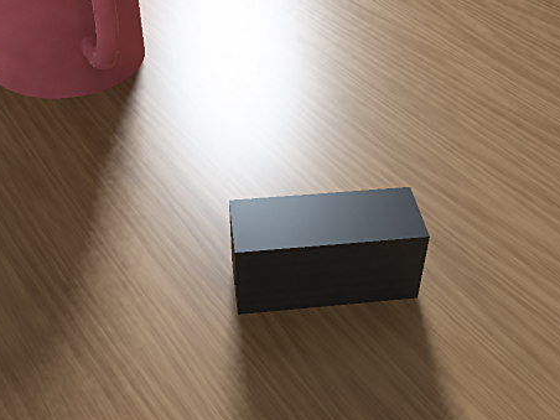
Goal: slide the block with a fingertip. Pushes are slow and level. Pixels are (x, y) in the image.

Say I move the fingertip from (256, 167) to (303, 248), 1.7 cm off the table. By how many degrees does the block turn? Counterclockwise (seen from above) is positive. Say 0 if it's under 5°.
26
